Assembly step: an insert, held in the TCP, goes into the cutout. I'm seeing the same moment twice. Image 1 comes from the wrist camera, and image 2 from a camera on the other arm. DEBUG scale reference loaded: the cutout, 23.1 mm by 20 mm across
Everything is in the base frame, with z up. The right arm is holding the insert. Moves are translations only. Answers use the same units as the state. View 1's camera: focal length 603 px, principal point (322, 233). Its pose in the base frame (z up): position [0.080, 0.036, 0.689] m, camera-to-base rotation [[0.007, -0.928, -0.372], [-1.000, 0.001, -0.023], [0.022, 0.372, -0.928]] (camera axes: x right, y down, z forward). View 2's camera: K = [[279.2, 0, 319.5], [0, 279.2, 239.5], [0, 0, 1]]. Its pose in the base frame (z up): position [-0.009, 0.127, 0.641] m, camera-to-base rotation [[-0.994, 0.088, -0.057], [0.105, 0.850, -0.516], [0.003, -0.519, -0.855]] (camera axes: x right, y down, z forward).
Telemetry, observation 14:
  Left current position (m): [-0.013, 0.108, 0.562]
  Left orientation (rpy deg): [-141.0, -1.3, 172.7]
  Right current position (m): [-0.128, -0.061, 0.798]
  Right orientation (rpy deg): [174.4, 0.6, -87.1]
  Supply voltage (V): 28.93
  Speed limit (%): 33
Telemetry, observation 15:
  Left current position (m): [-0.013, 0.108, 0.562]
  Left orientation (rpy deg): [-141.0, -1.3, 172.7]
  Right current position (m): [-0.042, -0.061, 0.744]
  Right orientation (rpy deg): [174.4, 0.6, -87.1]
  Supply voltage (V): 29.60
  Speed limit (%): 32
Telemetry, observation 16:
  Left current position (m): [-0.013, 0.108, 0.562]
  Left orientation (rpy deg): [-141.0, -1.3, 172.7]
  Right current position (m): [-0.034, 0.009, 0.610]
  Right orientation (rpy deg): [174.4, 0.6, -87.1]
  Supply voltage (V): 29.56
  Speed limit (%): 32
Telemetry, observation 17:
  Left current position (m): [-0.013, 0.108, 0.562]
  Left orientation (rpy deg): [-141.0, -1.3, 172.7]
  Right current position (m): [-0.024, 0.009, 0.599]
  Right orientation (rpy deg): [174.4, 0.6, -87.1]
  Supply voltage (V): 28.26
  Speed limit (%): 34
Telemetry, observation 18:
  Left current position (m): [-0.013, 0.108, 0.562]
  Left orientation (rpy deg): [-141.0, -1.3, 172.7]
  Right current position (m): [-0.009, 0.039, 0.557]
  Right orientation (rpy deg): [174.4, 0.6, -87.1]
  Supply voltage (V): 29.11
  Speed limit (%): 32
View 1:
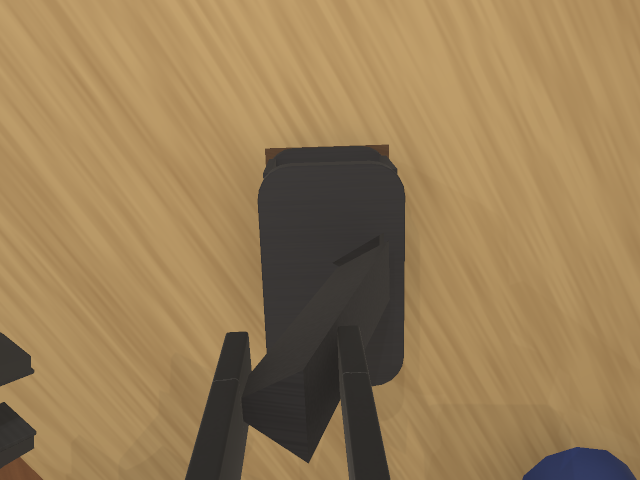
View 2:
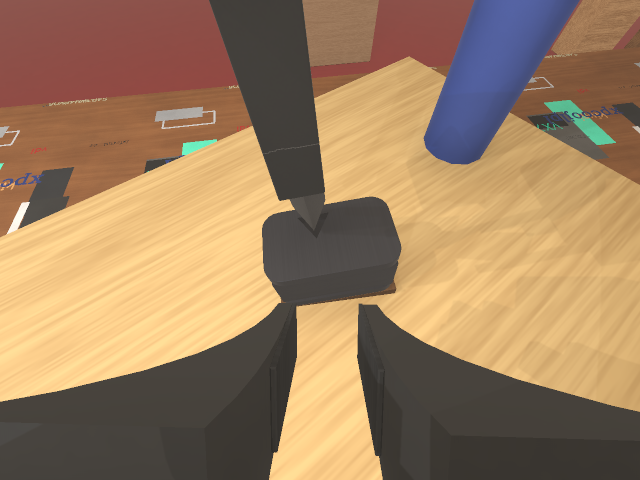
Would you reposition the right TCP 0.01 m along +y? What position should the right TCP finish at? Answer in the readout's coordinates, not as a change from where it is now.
[-0.009, 0.049, 0.557]
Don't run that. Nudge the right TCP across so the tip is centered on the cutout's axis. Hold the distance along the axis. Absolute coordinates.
[-0.010, 0.040, 0.557]
